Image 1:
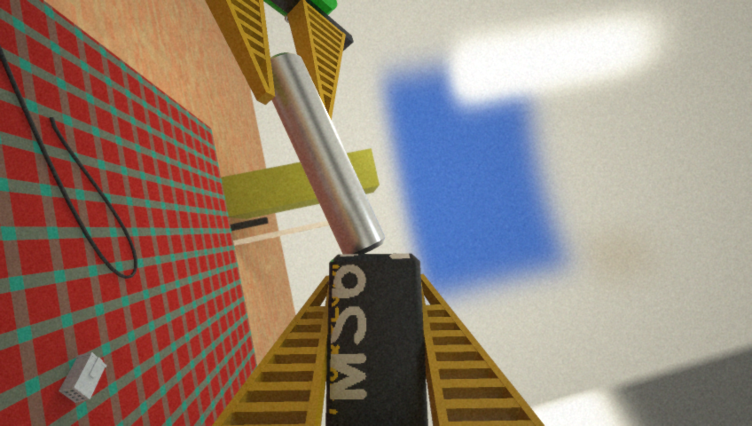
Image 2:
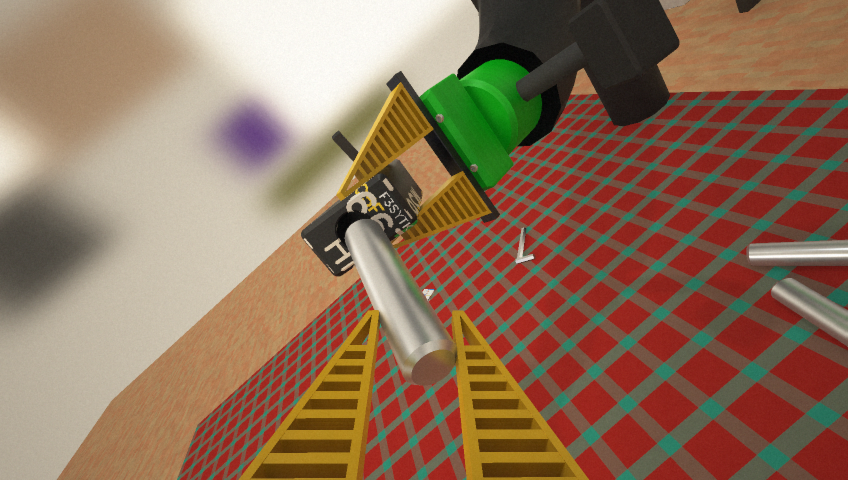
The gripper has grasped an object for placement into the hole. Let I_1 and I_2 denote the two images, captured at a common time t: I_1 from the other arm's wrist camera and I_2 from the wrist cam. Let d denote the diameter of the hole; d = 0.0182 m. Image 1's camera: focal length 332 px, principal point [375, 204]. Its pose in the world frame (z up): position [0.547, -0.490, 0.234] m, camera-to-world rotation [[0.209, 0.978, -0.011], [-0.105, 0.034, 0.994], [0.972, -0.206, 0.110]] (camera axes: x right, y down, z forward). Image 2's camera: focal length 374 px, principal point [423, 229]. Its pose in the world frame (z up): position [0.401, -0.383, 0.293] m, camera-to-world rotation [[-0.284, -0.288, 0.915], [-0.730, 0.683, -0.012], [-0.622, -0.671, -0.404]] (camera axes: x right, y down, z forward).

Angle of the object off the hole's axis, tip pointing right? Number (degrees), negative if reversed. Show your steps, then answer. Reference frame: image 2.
Tip at [363, 234]
50 mm back along its center line: [399, 302]
If it were straight, that would be at [333, 281]
The difference has a component of 61.6 px right
At about 2.99 px/mm, that's 61.6 / 2.99 = 20.6 mm
Its rear end leans asin(20.6 / 50) = 24° that way, so its tip points left
=> -24
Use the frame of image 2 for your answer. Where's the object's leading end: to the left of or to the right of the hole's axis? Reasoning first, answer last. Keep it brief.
Tip at [363, 234], hole at [355, 230]
Gap along the axis ≈ 3.7 mm
Pushed straight in, it lands at [364, 231]
Its miss has a component of 8.7 px right
Scale that way ≈ 2.16 px/mm
Offset = 8.7 / 2.16 = 4.0 mm
=> right
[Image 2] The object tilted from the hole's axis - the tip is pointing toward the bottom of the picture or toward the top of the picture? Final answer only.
up
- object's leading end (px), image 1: [366, 251]
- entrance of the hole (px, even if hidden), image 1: [374, 261]
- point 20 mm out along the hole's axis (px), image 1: [373, 211]
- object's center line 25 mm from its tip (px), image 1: [338, 191]
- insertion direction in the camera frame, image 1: [0.01, 0.96, -0.27]
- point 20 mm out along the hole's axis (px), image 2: [345, 245]
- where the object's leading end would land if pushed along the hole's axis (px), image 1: [366, 261]
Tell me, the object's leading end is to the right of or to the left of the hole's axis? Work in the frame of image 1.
left
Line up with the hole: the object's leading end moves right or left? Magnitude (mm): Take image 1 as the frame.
2.8 mm right
